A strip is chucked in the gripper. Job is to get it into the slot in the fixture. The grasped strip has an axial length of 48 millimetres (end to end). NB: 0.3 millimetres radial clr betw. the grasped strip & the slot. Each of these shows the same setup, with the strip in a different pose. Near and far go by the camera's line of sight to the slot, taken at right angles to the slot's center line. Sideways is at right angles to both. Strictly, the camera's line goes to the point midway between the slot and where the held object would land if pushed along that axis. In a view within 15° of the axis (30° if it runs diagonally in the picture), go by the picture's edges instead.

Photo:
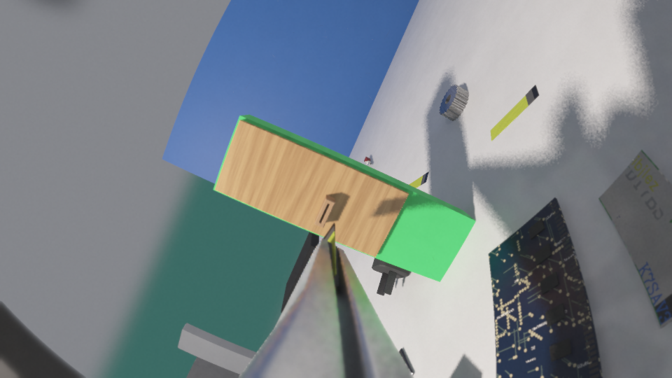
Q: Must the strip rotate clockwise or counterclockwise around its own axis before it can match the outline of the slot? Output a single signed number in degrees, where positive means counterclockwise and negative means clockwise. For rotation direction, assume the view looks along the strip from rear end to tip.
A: +8.5

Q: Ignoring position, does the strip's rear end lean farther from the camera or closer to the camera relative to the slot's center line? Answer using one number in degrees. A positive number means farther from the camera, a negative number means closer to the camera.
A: 0.0

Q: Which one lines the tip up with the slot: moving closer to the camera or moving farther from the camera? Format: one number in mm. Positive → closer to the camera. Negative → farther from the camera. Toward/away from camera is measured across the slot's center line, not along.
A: +3.9

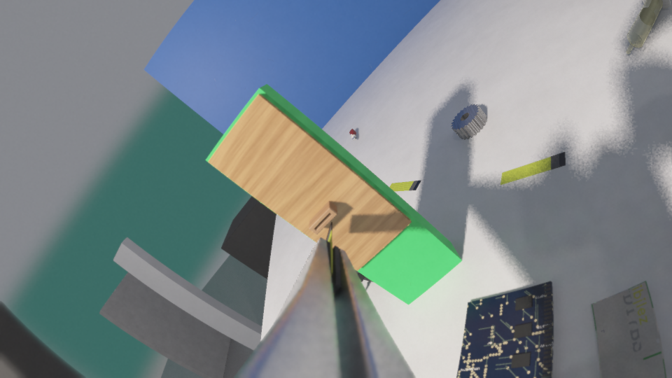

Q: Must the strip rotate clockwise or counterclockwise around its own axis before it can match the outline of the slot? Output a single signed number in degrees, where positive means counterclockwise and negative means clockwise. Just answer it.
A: -25.9

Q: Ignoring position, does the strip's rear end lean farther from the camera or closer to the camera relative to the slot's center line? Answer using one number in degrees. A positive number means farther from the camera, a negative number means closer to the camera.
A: -9.4

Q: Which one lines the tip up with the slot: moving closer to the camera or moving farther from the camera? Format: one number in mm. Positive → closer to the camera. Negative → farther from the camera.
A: +4.4

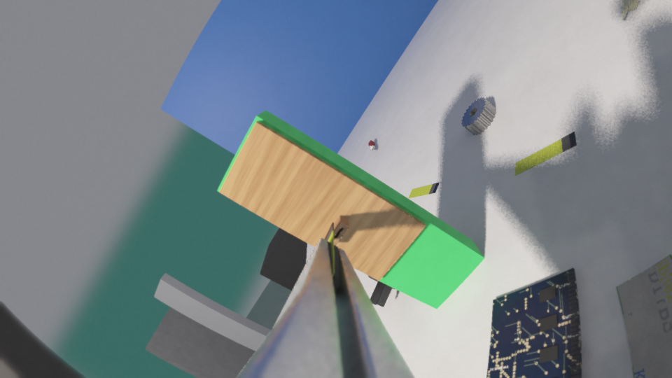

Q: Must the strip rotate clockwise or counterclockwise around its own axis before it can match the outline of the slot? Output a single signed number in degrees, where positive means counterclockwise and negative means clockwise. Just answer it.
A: -8.6

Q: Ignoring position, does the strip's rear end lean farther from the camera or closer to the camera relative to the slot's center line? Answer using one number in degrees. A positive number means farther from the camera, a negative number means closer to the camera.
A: -6.6

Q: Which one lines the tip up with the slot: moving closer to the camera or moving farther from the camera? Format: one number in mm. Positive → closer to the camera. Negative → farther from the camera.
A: -3.1

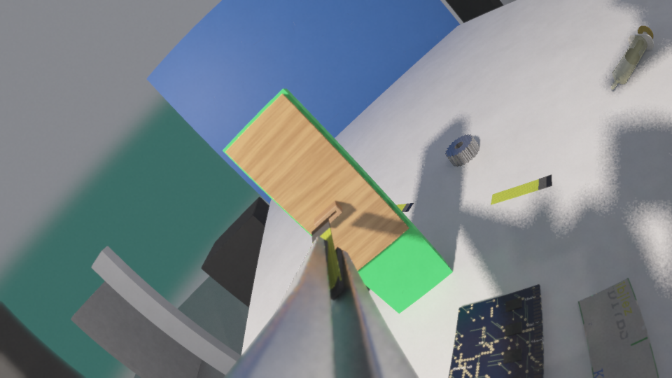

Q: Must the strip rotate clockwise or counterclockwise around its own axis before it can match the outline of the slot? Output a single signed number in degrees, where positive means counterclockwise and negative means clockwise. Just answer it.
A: -0.4

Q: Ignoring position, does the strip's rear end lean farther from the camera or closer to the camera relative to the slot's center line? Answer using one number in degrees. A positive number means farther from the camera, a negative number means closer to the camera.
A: +3.4

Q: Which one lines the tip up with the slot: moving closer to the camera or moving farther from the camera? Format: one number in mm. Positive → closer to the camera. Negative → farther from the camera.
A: -1.5

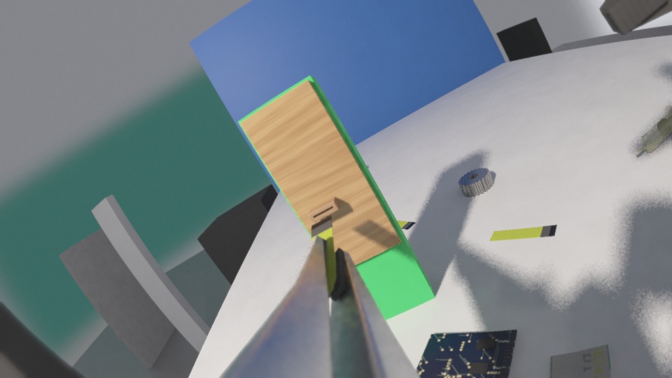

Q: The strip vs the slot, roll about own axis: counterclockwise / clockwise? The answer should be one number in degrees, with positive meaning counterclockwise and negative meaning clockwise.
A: +0.9

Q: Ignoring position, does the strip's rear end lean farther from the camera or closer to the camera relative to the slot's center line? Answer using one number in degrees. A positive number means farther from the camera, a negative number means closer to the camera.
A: +8.0

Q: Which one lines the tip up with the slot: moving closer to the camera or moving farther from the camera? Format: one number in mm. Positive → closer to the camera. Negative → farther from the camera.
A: 0.0

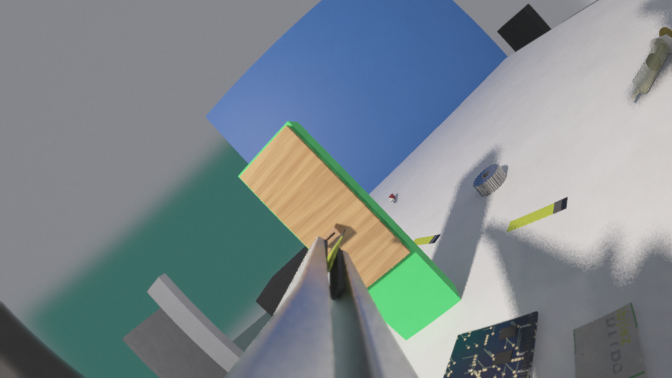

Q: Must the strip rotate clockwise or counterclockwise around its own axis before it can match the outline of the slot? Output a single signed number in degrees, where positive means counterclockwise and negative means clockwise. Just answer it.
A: -11.9

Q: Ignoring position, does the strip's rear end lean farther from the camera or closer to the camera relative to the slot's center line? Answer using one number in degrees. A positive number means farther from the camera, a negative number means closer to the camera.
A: -0.6

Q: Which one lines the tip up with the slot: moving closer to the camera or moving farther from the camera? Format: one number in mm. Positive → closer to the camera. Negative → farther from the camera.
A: -10.2

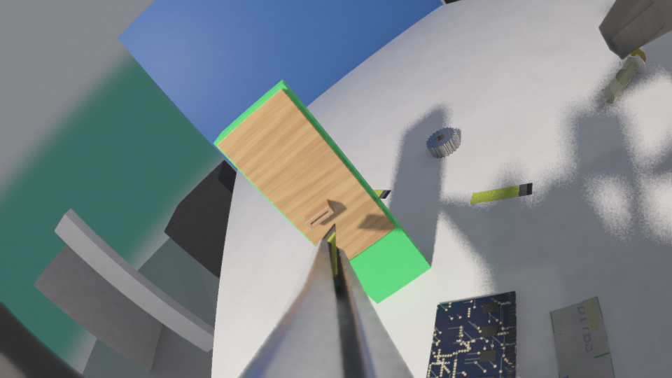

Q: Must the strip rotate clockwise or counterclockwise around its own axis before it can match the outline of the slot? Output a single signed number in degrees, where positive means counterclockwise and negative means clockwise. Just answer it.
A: -15.6

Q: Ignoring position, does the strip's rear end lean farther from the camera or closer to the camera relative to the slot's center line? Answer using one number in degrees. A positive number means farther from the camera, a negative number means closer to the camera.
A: -11.5

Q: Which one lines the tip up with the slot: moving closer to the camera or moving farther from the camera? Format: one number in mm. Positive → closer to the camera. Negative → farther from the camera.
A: +1.4

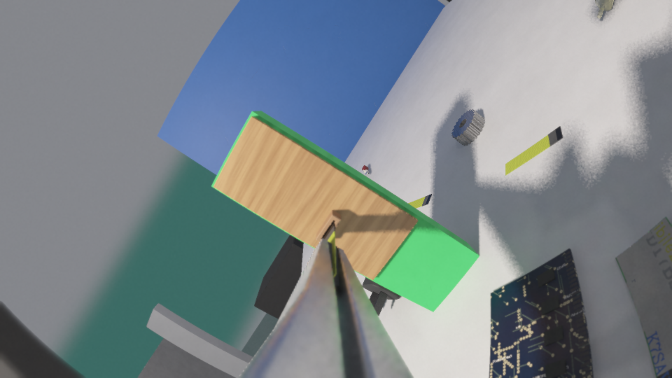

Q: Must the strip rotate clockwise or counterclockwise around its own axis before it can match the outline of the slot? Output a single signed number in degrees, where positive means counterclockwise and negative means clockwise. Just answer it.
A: 0.0

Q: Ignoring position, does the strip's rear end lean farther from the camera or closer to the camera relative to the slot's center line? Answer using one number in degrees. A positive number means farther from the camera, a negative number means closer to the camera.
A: 0.0

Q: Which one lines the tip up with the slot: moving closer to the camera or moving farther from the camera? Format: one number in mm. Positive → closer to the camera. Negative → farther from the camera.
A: 0.0
